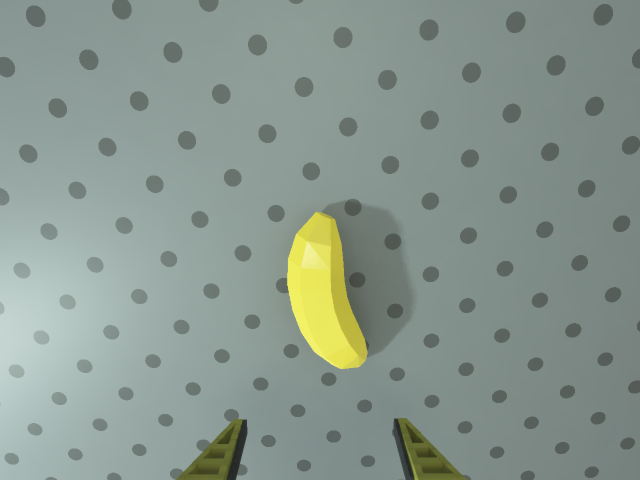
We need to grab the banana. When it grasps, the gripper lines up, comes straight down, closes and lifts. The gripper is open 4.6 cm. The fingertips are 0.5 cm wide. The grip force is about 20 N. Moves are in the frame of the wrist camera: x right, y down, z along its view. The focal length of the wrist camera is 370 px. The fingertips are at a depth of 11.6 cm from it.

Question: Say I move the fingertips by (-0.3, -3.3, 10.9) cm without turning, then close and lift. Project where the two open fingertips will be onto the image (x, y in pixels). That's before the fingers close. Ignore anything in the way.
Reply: (278, 281) and (353, 281)

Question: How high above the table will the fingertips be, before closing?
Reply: 0.6 cm

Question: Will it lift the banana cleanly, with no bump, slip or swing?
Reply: Yes
